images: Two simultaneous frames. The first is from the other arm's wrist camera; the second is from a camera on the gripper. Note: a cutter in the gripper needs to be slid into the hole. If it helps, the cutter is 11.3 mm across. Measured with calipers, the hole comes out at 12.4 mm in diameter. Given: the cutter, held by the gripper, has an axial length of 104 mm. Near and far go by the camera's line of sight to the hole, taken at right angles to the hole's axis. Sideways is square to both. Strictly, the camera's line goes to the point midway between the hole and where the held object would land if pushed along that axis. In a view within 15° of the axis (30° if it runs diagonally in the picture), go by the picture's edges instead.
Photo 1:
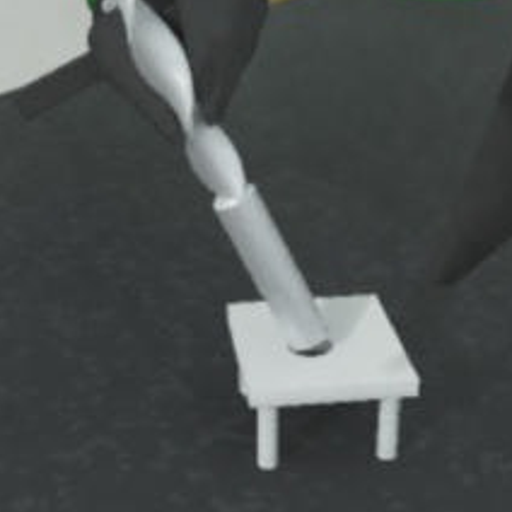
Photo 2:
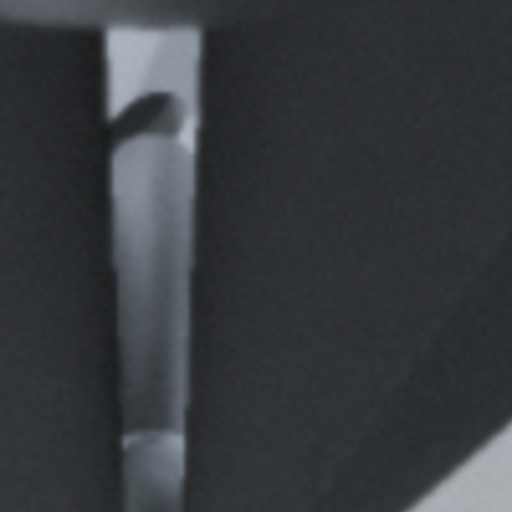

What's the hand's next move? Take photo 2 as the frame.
Swing the cutter's back end 24 degrees right and 11 degrees to the far side, pivoting on its leading end. Shift the cutter 1.0 mm right and 2.0 mm to the near side. Then guide it straight in.
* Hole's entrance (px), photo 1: (310, 345)
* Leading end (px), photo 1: (310, 339)
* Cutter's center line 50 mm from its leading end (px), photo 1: (226, 182)
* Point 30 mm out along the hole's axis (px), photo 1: (312, 243)
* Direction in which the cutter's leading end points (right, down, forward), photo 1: [0.46, 0.78, 0.43]
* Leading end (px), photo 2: (153, 158)
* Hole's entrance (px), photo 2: (145, 129)
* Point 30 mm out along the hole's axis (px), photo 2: (248, 300)
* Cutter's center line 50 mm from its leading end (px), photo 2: (153, 486)
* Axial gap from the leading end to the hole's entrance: 3.1 mm
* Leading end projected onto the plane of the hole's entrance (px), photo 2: (143, 142)
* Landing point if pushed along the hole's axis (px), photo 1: (310, 349)
